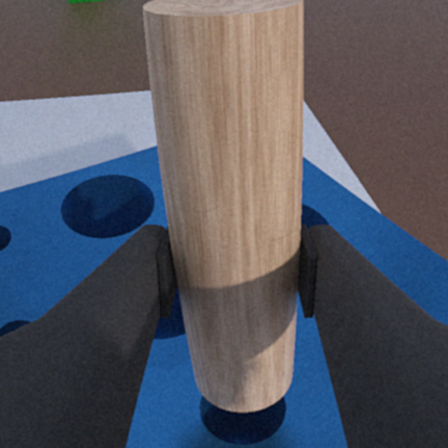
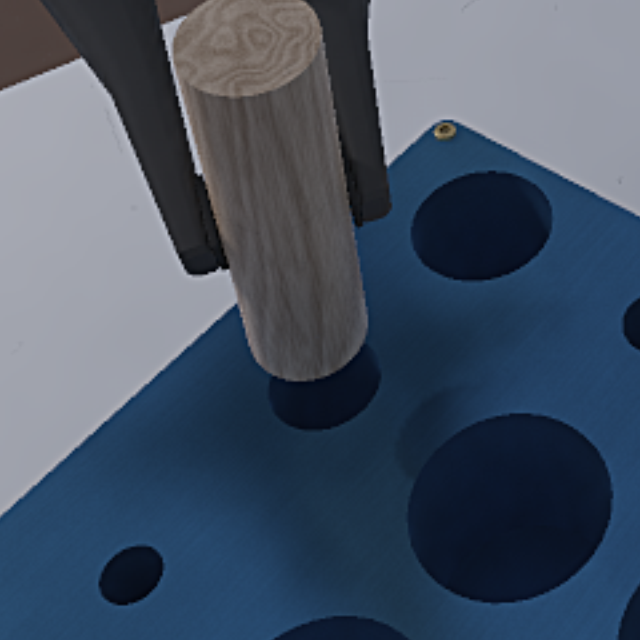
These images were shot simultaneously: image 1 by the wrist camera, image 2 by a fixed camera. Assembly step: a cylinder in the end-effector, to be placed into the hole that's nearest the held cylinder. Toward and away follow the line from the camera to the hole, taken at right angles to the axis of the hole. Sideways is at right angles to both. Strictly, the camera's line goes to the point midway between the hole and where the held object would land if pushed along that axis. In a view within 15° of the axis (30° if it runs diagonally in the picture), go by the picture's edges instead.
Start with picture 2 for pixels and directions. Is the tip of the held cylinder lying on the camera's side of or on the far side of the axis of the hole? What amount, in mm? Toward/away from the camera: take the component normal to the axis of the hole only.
Camera's side, 2.0 mm
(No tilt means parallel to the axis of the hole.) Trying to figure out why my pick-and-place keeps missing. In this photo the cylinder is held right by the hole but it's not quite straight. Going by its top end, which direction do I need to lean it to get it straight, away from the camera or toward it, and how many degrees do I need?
Away from the camera, 8°
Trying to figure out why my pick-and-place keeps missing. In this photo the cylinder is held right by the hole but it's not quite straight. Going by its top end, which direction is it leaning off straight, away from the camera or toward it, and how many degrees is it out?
Toward the camera, 8°
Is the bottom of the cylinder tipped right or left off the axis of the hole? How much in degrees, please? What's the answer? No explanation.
Left, 2°
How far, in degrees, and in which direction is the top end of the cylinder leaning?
2° to the right
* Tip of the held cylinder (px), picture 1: [243, 372]
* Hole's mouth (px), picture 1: [242, 407]
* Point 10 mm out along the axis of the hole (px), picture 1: [243, 396]
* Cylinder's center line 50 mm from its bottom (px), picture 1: [235, 243]
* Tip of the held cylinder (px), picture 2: [308, 327]
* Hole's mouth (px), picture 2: [324, 381]
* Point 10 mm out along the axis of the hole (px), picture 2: [317, 356]
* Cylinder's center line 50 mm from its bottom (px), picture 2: [281, 200]
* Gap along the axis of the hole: 23.3 mm
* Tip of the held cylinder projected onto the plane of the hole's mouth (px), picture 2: [326, 387]
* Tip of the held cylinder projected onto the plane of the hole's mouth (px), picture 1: [242, 402]
